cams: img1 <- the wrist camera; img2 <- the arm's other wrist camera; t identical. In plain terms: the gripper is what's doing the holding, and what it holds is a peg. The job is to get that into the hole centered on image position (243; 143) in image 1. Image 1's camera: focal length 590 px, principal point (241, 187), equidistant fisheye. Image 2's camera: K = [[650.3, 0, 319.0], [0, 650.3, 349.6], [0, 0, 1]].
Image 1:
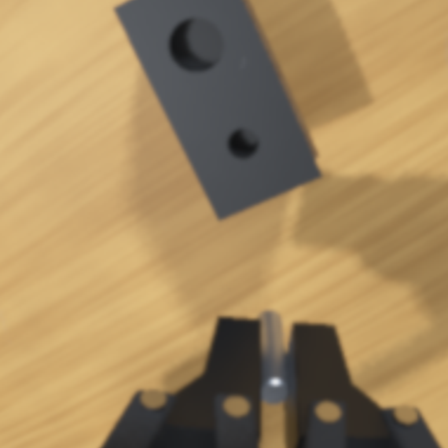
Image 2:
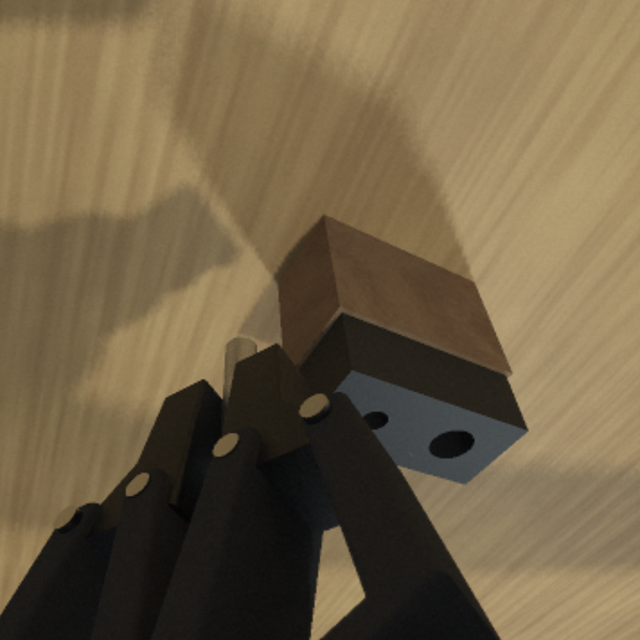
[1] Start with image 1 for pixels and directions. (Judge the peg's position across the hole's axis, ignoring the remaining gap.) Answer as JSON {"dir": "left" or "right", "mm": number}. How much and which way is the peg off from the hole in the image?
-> {"dir": "right", "mm": 4.3}
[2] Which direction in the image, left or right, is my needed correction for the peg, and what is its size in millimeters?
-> Left, 4.3 mm
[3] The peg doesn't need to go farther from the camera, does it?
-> No, it doesn't.
